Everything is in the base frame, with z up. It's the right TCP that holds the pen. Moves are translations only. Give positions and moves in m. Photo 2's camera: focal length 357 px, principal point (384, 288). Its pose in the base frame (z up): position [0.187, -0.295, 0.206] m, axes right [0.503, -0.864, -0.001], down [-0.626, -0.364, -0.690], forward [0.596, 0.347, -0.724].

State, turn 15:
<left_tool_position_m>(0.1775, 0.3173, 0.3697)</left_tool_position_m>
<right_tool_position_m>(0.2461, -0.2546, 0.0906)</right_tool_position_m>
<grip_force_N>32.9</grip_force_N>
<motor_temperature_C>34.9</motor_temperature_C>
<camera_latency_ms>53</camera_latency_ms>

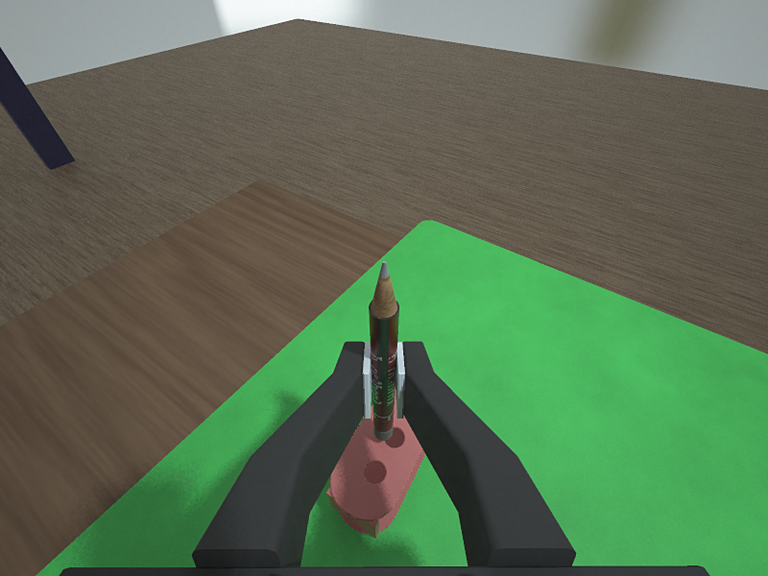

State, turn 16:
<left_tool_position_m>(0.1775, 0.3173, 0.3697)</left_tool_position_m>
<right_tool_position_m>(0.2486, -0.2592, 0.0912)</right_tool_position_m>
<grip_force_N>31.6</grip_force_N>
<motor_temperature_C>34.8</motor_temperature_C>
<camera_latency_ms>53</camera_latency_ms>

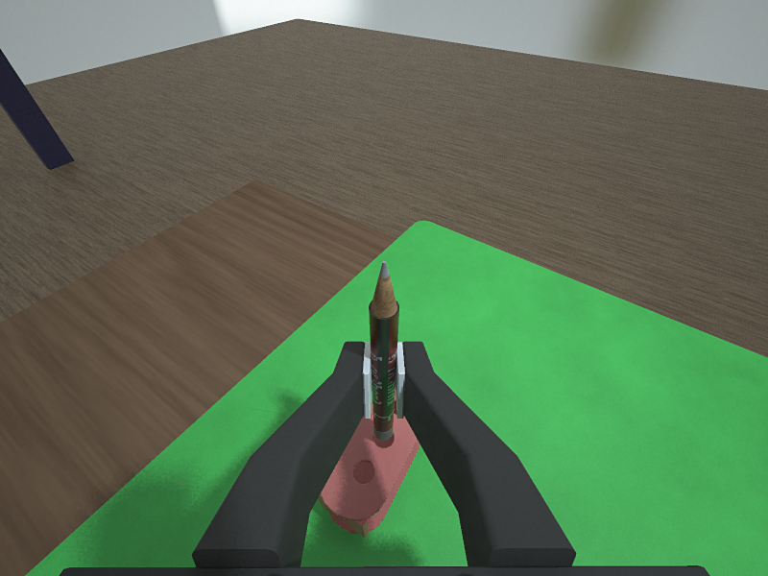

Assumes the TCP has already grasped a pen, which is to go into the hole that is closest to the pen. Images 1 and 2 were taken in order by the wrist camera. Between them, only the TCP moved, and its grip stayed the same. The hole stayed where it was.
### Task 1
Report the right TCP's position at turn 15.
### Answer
(0.2461, -0.2546, 0.0906)

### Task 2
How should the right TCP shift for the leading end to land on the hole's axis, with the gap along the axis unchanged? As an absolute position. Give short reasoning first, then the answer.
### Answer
Now at (0.2486, -0.2592, 0.0912)
Move by (-0.0001, -0.0002, 0.0000)
x: 0.2486 - 0.0001 = 0.2485
y: -0.2592 - 0.0002 = -0.2594
z: 0.0912 + 0.0000 = 0.0912
Final answer: (0.2485, -0.2594, 0.0912)
